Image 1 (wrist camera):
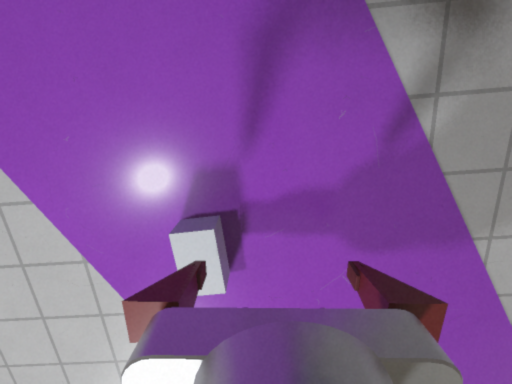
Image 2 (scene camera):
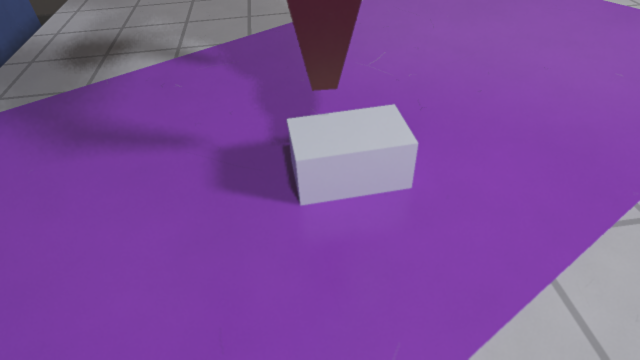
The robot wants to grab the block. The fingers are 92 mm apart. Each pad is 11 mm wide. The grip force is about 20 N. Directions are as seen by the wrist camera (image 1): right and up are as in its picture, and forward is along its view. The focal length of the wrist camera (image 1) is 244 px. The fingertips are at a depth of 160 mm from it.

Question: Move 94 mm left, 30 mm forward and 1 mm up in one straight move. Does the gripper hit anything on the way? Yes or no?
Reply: Yes

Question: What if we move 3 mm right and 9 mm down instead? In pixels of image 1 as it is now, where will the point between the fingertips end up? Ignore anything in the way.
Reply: (281, 281)

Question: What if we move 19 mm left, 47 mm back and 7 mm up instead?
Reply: (244, 284)

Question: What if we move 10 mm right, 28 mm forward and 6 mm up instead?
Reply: (285, 249)

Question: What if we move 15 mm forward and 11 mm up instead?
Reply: (274, 246)
